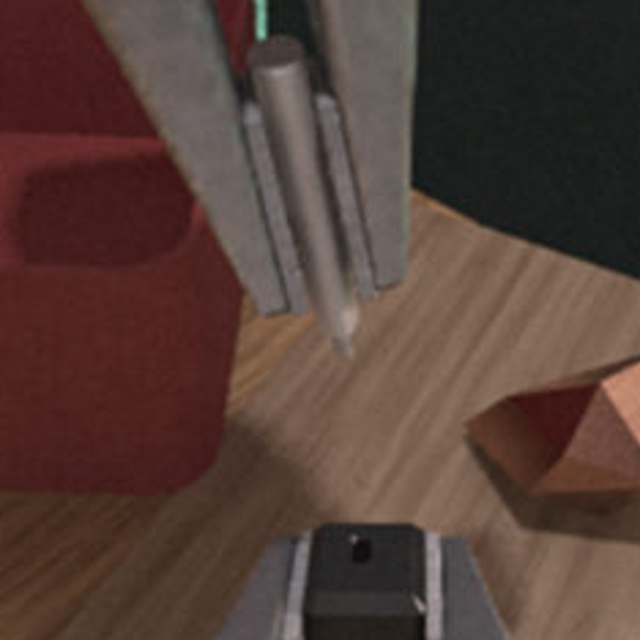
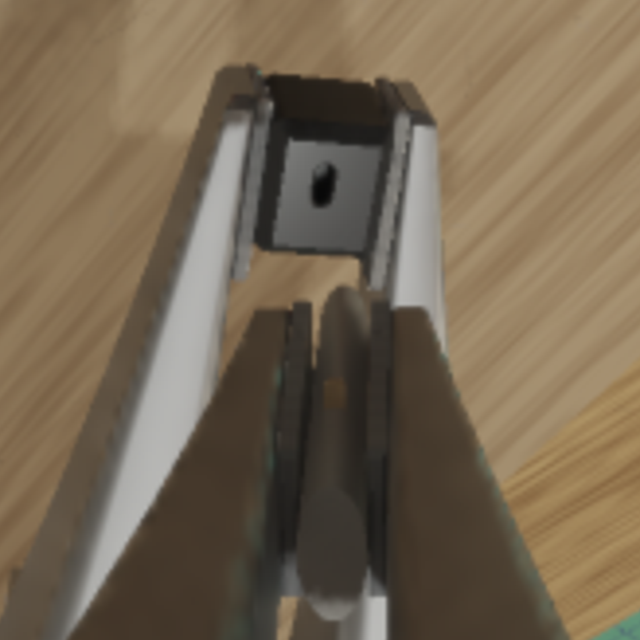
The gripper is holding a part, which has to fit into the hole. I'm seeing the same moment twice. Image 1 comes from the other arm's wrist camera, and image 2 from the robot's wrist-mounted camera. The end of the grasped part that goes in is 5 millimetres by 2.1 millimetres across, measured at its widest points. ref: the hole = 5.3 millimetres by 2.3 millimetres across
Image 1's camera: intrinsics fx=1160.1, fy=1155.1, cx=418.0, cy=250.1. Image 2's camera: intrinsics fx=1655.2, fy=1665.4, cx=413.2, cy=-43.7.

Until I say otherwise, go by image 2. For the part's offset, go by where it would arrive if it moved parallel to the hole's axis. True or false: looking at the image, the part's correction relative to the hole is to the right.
True
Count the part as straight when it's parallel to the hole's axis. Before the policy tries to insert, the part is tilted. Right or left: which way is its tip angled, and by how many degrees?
Right, 11 degrees
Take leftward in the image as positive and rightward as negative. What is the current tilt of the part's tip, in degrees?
-11°
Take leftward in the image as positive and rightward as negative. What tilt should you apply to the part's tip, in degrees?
11°
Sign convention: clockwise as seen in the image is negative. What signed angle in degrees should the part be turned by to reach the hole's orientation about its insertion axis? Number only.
-11
